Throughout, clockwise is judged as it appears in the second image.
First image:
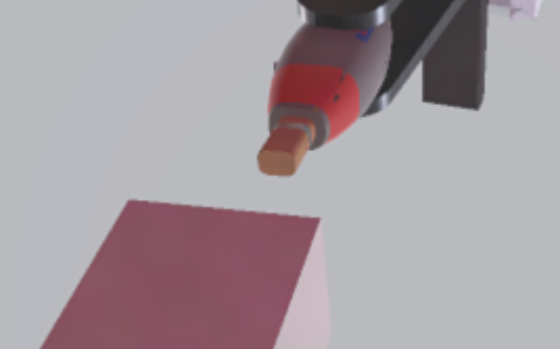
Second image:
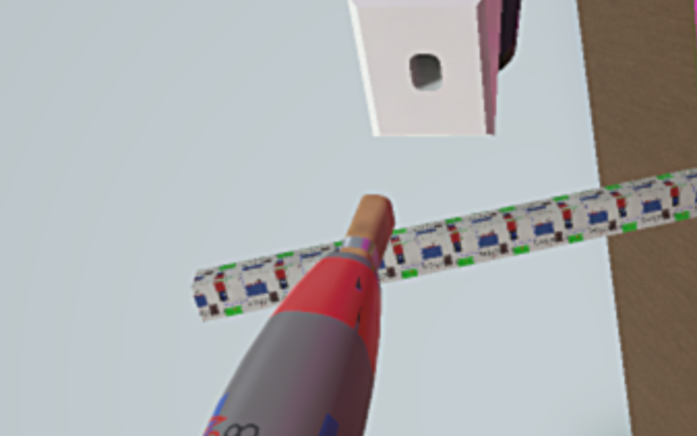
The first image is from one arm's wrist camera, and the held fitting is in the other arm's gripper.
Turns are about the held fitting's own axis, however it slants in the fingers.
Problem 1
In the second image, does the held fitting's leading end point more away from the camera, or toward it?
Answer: Away
